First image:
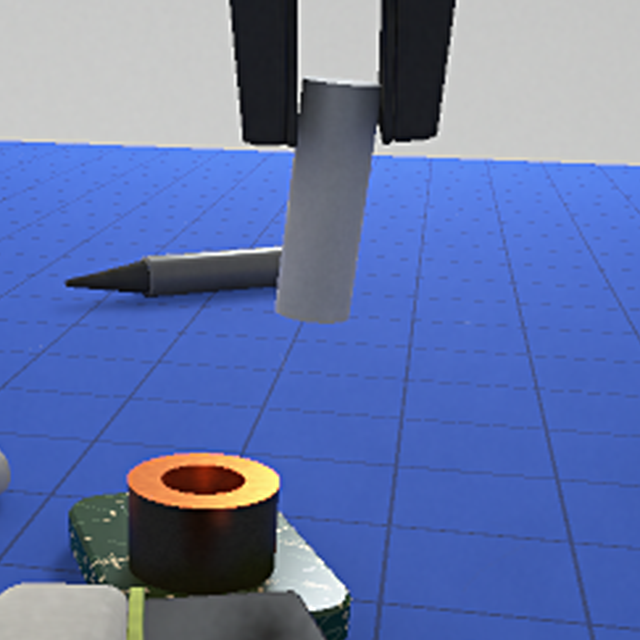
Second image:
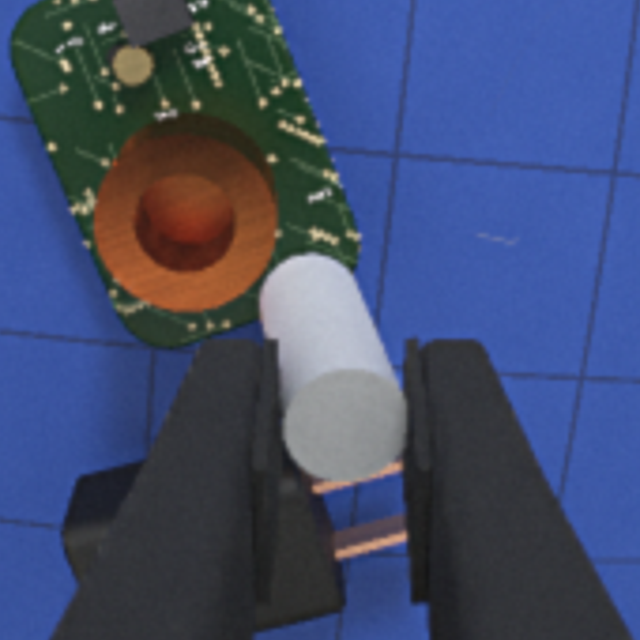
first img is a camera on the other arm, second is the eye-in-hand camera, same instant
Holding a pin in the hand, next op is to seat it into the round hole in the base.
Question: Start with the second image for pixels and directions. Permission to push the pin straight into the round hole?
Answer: No. Tilt the pin's rear end 4° left, pivoting on its tip. Move the pin 16.6 mm left. Then push it straight in.
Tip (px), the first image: (311, 313)
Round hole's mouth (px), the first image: (203, 479)
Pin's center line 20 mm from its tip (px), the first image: (329, 182)
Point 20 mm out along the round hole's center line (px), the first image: (206, 364)
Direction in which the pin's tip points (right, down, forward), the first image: [-0.08, 0.90, 0.42]
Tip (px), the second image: (309, 302)
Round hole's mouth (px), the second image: (184, 224)
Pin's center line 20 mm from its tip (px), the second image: (329, 367)
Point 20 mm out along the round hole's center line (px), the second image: (174, 267)
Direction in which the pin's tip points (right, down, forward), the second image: [-0.13, -0.16, 0.98]
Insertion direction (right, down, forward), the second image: [-0.06, -0.15, 0.99]
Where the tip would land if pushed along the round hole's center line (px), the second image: (303, 232)
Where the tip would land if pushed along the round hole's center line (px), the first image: (301, 487)
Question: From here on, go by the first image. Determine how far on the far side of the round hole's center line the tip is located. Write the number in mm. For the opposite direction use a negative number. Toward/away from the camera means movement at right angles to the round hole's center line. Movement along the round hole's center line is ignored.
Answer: -1.9
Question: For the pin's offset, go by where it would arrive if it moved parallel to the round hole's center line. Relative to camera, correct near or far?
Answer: Far
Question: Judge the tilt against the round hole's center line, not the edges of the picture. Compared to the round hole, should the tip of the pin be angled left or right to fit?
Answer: Right.
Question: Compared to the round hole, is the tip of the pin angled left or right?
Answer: Left.
